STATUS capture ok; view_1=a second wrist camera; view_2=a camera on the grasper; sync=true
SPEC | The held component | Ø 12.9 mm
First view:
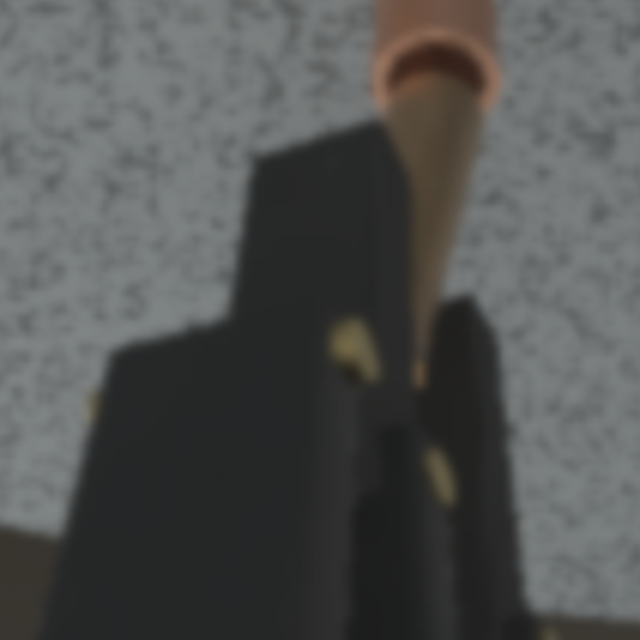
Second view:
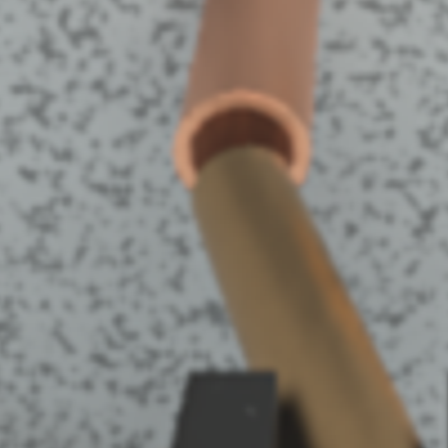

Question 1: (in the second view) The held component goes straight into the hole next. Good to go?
No. Tilt the held component's rear end 16.0° left and 3.4° farther from the camera, pivoting on its tip. Move the held component 0.8 mm left. Then slide it straight in.
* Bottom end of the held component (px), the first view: (435, 120)
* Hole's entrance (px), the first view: (435, 85)
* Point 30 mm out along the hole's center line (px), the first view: (434, 233)
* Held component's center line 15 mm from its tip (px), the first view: (419, 166)
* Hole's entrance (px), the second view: (241, 155)
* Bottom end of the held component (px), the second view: (242, 195)
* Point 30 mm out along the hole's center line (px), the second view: (221, 300)
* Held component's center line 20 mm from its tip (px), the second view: (281, 287)
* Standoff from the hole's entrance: 8.6 mm
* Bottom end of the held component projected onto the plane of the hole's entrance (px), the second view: (247, 157)
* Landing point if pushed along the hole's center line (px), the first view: (435, 81)
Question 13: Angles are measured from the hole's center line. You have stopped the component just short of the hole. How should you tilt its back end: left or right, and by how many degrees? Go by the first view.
Right, 7.0°
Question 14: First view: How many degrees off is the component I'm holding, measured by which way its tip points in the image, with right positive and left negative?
7.0°
